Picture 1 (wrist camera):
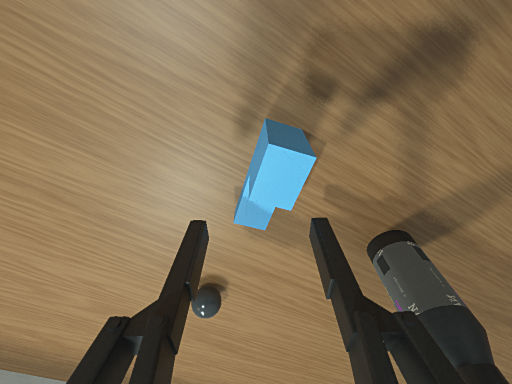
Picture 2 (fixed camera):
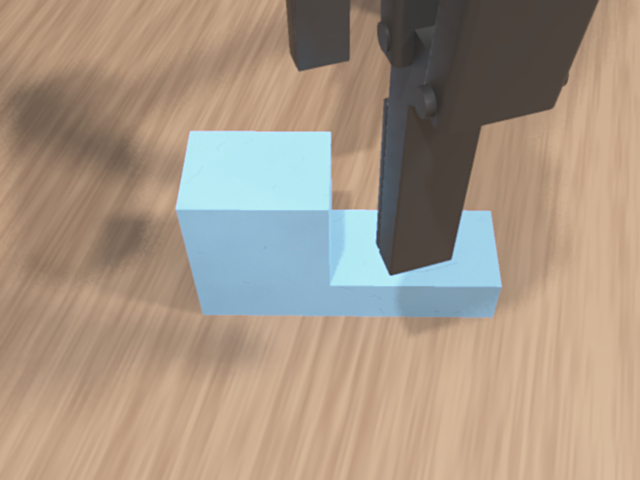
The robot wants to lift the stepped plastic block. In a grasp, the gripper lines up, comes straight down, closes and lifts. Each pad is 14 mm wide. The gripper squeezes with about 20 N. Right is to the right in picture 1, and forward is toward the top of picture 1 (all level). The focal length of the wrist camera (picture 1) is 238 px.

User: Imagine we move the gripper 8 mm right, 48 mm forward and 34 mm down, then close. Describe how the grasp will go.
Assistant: A finger catches its edge, and pushes it aside.

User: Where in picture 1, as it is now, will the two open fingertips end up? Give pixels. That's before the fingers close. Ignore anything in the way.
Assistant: [222, 128] and [323, 126]
